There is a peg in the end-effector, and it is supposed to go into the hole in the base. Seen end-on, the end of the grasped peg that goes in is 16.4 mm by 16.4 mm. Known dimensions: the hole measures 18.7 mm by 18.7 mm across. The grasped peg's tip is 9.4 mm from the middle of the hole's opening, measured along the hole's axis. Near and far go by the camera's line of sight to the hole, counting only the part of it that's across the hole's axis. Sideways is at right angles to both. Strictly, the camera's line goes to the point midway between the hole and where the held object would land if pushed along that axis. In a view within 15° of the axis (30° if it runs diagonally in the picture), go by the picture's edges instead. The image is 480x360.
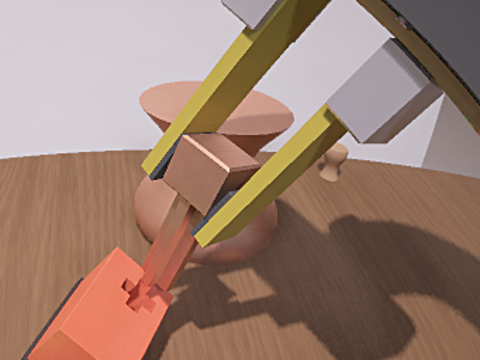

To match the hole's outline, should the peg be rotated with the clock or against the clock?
against

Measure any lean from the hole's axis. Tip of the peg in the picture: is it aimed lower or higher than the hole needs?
lower

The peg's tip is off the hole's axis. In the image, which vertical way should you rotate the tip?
Up

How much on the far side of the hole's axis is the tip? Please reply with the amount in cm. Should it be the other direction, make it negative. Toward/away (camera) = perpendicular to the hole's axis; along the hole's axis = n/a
+0.5

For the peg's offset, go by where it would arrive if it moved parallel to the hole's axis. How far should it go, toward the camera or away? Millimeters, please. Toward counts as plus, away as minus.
+5 mm

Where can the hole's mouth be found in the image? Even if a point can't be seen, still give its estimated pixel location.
(139, 295)

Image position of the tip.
(155, 279)

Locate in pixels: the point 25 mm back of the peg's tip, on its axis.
(177, 238)

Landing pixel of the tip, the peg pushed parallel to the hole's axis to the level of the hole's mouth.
(144, 288)

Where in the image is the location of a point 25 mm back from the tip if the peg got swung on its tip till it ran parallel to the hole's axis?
(190, 252)
